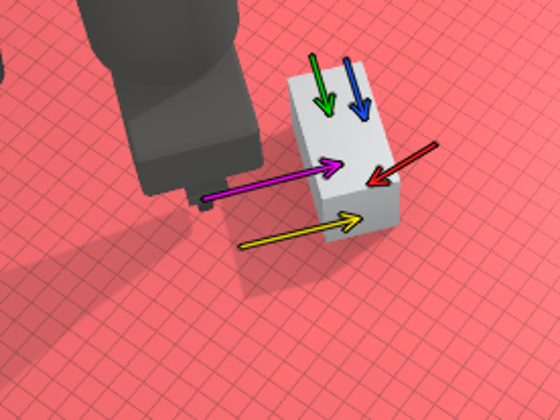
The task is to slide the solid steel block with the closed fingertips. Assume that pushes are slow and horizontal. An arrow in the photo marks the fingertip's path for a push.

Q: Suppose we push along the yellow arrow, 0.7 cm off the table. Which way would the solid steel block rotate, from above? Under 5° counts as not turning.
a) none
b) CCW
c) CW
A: b
